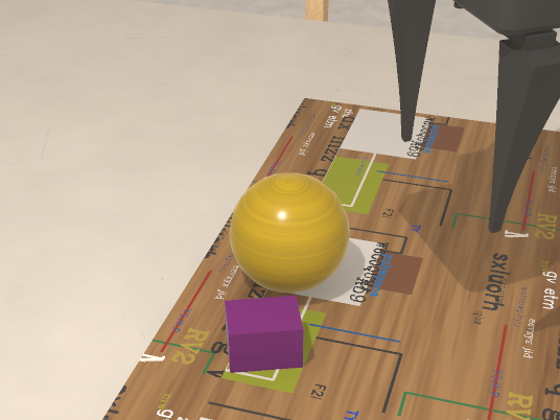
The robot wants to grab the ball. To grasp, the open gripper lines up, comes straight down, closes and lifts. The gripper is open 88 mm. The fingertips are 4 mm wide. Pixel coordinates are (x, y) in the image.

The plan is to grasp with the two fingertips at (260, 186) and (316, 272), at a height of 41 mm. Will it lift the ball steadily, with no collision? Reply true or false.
true
